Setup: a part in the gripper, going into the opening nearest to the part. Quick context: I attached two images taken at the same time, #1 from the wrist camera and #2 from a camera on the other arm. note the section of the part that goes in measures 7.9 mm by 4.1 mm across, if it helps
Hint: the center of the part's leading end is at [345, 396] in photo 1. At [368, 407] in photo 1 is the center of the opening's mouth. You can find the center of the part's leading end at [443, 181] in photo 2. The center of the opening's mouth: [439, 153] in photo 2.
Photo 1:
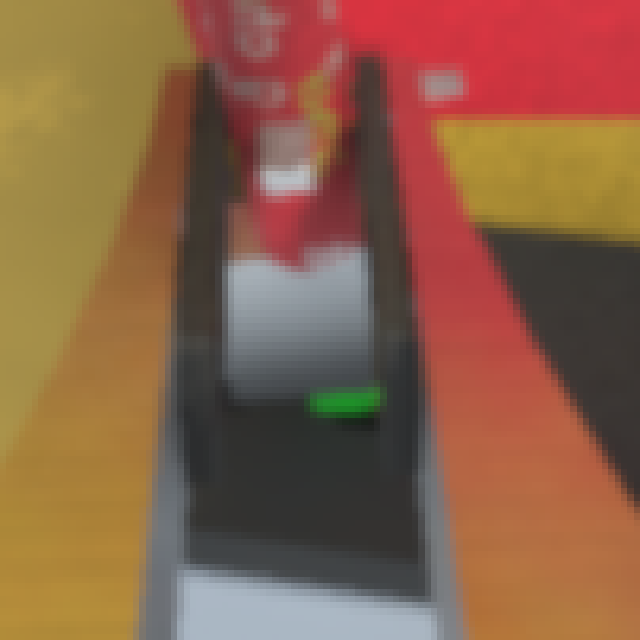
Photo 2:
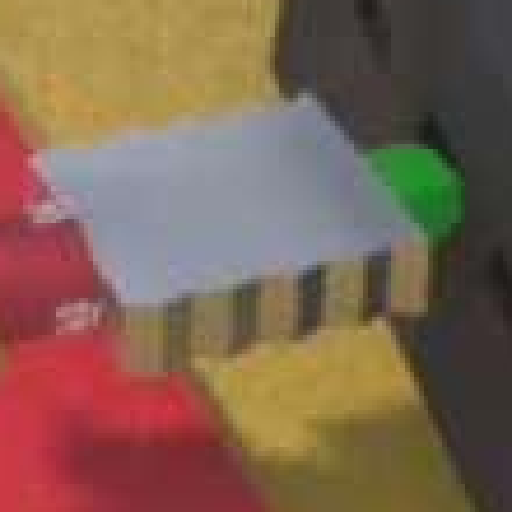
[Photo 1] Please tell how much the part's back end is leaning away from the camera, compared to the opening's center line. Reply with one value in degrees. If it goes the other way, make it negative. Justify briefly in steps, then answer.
If it were straight, the part would be seen about 27° from end-on
It's seen about 28° from end-on
Its back end leans 28 - 27 = 1° further from the camera, so its tip points nearer to the camera
Final answer: 1
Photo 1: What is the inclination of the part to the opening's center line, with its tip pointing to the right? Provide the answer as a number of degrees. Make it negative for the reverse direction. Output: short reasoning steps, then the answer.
Tip at [345, 396]
50 mm back along its center line: [279, 60]
If it were straight, that would be at [338, 66]
The difference has a component of 59.1 px to the left
At about 13.36 px/mm, that's 59.1 / 13.36 = 4.4 mm
Its back end leans asin(4.4 / 50) = 5° that way, so its tip points to the right
Final answer: 5
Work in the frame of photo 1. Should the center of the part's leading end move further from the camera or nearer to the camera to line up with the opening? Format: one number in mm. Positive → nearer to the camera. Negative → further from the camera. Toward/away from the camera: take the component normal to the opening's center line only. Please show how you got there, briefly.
Photo 1: tip at [345, 396], opening at [368, 407]
Photo 2: tip at [443, 181], opening at [439, 153]
Let g be the gap along the axis, d the offset away from photo 1's camera, and s the offset to the right in photo 1
s ≈ -2.2 mm
In photo 1 it looks 0.9 mm out along the axis: 0.45 g + 0.89 d + 0.01 s = 0.9
In photo 2 it looks 0.0 mm out along the axis: 0.94 g + 0.21 d + 0.27 s = 0.0
Solving: g = 0.5 mm, d = 0.8 mm
Final answer: 0.8
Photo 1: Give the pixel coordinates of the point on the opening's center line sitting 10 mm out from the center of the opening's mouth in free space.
[368, 353]
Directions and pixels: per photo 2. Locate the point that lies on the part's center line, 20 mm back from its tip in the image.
[187, 238]
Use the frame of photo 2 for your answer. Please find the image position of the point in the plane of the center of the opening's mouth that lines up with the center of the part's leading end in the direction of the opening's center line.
[448, 180]
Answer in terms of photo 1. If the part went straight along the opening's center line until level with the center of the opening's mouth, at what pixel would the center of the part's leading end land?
[345, 398]
